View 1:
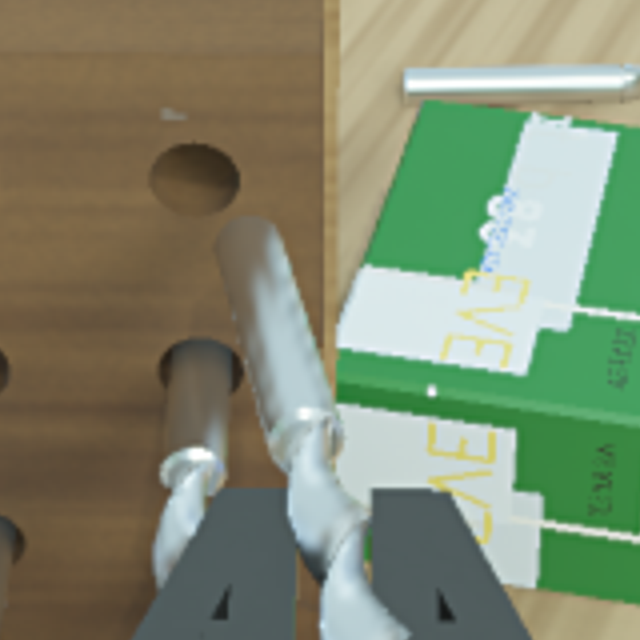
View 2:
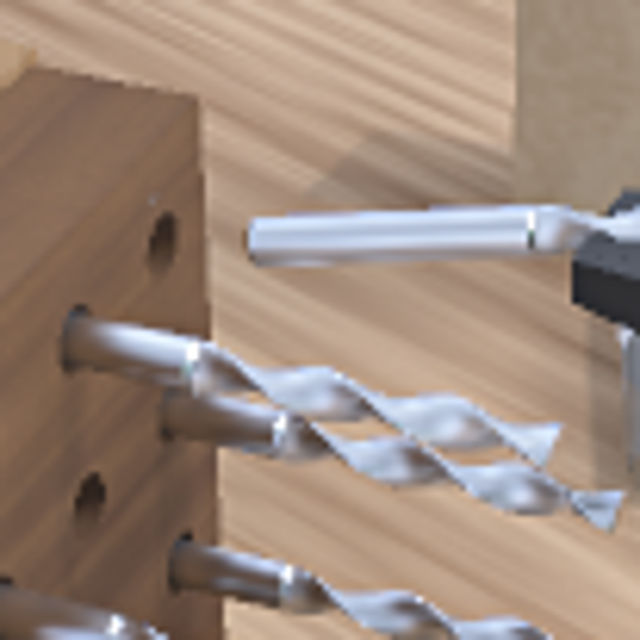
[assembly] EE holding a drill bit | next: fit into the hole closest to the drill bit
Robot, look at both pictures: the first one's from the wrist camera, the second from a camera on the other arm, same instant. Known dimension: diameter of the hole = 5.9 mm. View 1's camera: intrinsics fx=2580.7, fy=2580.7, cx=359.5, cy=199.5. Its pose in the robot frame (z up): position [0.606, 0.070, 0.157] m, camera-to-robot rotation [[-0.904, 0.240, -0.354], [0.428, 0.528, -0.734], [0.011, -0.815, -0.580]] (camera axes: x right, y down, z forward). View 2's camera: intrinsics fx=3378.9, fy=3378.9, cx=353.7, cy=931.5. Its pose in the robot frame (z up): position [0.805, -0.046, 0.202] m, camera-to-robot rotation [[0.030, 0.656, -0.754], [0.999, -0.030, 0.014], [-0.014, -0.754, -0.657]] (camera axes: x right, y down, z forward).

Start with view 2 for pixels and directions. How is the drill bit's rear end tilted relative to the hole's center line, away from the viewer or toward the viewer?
away
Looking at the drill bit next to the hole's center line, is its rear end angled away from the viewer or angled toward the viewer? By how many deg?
3 degrees away
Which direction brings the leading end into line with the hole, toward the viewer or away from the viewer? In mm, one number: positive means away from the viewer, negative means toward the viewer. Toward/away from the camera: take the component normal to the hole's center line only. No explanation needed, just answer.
-3.1
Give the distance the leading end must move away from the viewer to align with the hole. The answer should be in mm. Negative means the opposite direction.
-3.1
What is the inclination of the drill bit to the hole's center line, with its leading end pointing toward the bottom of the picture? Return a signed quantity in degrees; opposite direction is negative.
13
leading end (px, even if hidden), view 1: x=247, y=242
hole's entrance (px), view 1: x=194, y=180
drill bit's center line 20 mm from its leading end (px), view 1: x=295, y=404
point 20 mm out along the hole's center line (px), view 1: x=178, y=377
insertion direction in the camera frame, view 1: [0.00, -0.58, 0.81]
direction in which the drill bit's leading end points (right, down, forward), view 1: [-0.17, -0.43, 0.88]
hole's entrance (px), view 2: x=162, y=247
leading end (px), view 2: x=252, y=243
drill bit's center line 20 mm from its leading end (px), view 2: x=486, y=233
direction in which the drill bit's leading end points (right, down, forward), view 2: [-0.96, -0.02, 0.29]
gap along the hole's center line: 6.6 mm
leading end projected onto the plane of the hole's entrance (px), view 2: x=181, y=228
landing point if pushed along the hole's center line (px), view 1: x=250, y=182
